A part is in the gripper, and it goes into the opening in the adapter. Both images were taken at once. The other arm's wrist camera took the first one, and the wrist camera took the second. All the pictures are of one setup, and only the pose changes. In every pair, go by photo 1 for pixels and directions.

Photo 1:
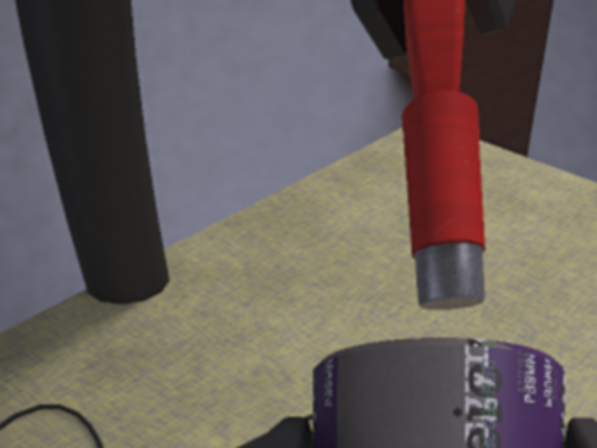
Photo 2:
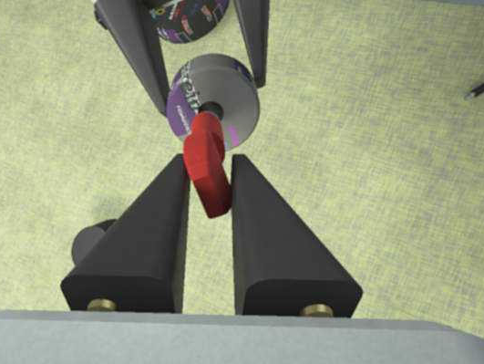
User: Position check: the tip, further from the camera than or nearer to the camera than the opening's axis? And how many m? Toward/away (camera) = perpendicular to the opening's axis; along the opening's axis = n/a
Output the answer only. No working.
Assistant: 0.001 m nearer
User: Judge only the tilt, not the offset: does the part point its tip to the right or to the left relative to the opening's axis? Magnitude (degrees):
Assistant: 4° right

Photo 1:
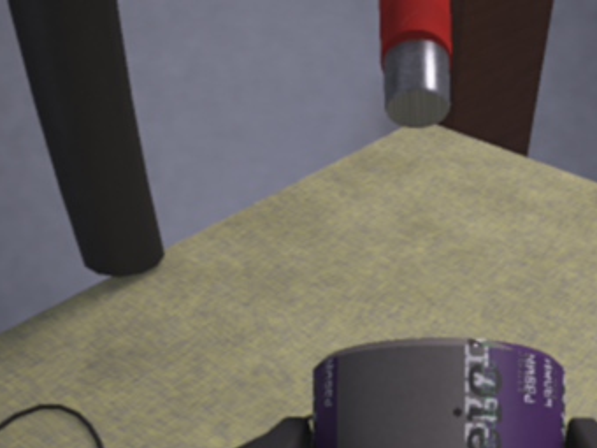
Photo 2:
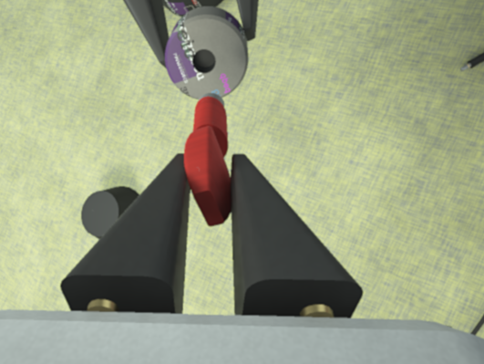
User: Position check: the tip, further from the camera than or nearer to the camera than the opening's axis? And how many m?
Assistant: 0.003 m further
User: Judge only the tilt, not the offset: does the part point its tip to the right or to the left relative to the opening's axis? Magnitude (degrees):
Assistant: 2° right

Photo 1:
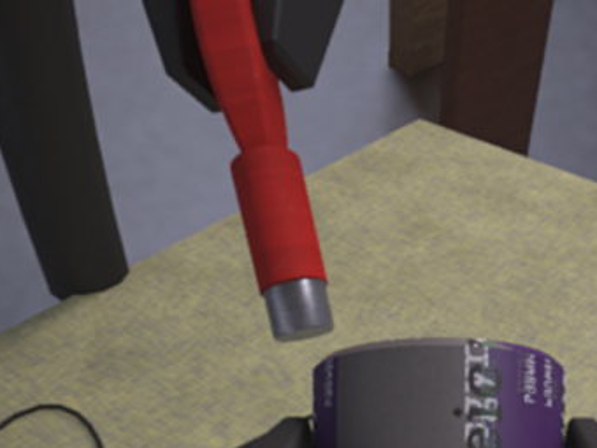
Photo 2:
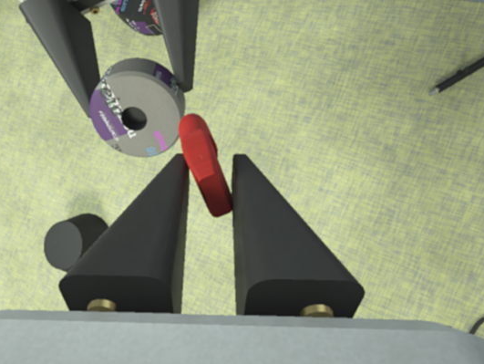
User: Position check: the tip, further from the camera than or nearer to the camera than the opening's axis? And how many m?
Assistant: 0.010 m further
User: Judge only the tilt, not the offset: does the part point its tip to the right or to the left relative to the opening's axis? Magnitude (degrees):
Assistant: 13° right

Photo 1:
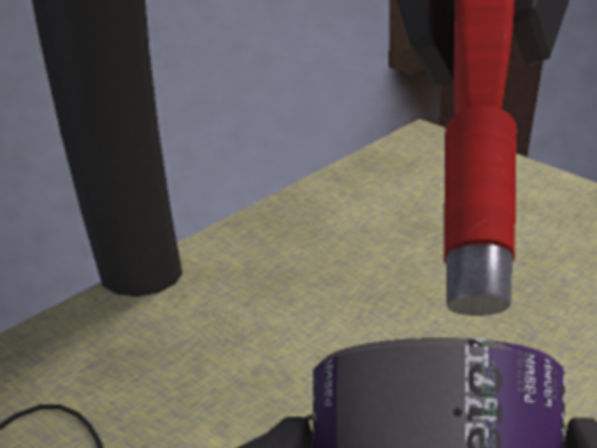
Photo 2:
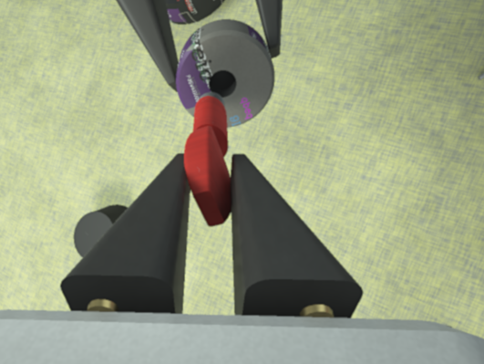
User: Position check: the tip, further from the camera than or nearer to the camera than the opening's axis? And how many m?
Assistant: 0.002 m further
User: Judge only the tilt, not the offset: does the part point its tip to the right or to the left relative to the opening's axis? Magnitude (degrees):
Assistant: 0°

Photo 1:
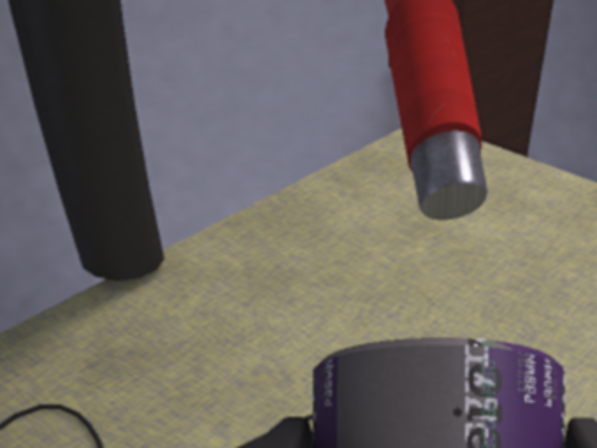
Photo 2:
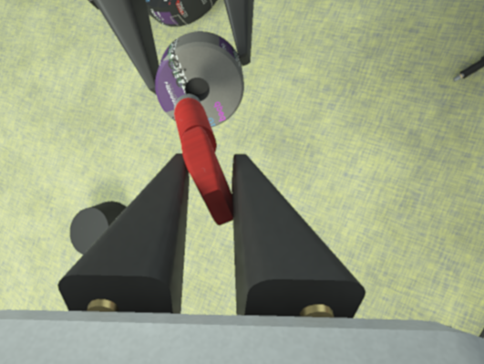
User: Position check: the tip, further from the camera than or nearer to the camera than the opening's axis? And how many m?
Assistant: 0.005 m nearer
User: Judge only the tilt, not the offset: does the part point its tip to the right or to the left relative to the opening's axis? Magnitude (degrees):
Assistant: 11° right
